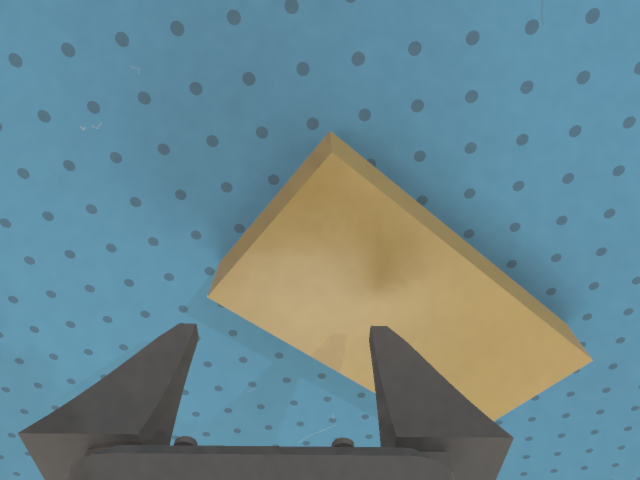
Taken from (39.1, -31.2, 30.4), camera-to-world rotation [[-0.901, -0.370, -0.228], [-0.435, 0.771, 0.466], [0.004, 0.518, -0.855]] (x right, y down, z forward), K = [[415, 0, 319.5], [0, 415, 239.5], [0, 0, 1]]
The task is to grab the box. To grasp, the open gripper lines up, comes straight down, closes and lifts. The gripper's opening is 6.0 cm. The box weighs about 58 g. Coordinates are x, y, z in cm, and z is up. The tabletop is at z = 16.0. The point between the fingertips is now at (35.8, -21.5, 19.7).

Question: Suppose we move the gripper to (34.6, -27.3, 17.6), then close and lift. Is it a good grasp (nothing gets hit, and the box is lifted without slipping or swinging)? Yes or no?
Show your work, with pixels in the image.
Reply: Open fingertips: (300, 180) and (479, 183)
Their height above the table: 1.6 cm
Way in: a finger hits the box at (293, 196).
Answer: No

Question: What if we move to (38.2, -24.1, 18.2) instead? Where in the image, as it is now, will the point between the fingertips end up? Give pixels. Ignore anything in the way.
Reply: (253, 224)

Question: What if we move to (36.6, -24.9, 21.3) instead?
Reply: (300, 279)

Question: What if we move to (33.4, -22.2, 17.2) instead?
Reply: (350, 295)

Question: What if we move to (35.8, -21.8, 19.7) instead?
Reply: (287, 325)
